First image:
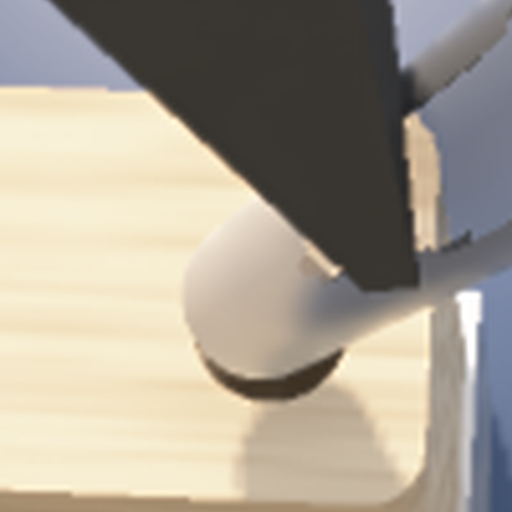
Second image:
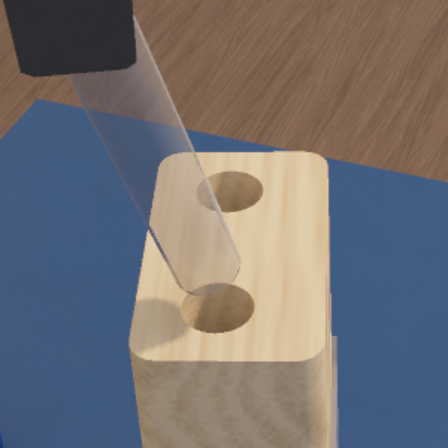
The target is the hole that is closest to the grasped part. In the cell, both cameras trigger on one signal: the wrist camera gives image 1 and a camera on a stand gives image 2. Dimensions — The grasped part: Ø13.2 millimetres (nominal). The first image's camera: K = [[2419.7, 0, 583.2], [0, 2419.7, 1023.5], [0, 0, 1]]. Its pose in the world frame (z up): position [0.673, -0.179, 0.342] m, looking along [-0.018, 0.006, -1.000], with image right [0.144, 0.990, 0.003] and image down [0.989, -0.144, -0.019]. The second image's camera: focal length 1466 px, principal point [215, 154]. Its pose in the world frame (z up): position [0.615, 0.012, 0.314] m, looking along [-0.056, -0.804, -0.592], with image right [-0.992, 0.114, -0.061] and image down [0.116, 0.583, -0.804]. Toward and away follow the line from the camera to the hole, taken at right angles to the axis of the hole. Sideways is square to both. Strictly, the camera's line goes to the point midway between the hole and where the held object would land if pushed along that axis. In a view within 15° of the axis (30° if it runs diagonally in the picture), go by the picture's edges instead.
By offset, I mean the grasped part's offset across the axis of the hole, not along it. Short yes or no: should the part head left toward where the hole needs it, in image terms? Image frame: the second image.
No
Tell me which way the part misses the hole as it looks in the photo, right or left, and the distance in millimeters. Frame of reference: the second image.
Left, 1.2 millimeters
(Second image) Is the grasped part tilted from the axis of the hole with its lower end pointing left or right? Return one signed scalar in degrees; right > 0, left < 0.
11
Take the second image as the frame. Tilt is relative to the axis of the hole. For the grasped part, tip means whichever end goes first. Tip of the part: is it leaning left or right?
Right.
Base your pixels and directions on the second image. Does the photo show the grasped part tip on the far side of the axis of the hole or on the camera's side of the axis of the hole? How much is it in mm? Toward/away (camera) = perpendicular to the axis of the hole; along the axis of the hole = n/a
far side, 0.1 mm
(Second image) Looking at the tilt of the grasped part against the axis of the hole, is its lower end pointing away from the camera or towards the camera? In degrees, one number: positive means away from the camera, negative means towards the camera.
18
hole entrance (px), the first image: [270, 324]
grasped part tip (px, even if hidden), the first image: [256, 301]
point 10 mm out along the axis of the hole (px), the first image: [256, 288]
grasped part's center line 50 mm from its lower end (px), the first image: [399, 208]
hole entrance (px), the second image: [217, 307]
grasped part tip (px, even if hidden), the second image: [207, 267]
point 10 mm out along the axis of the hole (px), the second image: [214, 268]
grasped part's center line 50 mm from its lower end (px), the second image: [132, 113]
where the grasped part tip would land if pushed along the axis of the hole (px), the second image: [211, 307]
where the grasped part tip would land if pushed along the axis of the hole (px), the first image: [271, 337]
